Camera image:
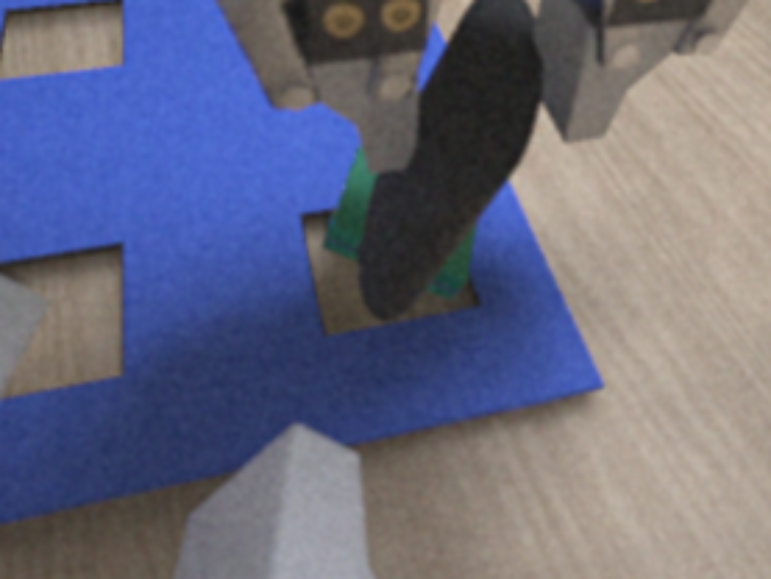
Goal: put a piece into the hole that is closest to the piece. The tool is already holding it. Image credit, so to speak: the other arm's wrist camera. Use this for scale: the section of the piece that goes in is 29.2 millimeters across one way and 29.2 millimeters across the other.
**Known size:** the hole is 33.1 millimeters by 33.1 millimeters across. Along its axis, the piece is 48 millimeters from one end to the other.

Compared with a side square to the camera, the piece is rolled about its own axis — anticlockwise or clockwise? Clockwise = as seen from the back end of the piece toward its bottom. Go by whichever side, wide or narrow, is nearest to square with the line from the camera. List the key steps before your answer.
Across its bottom, its midline runs from [340, 199] to [456, 248]
Square to the camera, that would run from [345, 189] to [452, 258]
So it's rolled about 13° anticlockwise
So: anticlockwise

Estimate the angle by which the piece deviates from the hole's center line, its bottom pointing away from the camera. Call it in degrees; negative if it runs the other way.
4

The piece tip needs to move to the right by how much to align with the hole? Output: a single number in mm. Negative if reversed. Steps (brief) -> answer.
Bottom at [399, 223], hole at [386, 257]
Gap along the axis ≈ 8.6 mm
Pushed straight in, it lands at [398, 248]
Its miss has a component of 11.4 px to the right
Scale that way ≈ 4.44 px/mm
Offset = 11.4 / 4.44 = 2.6 mm
So: -2.6

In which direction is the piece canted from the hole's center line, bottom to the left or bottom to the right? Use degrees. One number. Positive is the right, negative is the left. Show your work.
Bottom at [399, 223]
30 mm back along its center line: [454, 138]
If it were straight, that would be at [403, 122]
The difference has a component of 50.8 px to the right
At about 5.2 px/mm, that's 50.8 / 5.2 = 9.8 mm
Its back end leans asin(9.8 / 30) = 19° that way, so its bottom points to the left
So: -19

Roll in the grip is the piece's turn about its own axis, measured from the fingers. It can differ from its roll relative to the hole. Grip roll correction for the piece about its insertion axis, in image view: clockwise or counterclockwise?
counterclockwise

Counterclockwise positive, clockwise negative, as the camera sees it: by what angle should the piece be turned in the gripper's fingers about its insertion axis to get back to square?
27°

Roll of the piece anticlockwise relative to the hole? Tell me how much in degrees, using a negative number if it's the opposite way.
-26

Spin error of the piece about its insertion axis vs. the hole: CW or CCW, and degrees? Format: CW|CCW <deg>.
CW 26

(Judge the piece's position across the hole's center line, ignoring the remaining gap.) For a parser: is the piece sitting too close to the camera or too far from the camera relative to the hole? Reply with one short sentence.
It is too far from the camera.

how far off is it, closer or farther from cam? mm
farther, 2.7 mm

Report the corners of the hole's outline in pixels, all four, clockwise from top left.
[301, 214], [437, 192], [478, 304], [325, 333]

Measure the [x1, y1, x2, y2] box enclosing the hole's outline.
[301, 192, 478, 333]

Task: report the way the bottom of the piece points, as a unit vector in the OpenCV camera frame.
[-0.36, 0.61, 0.70]
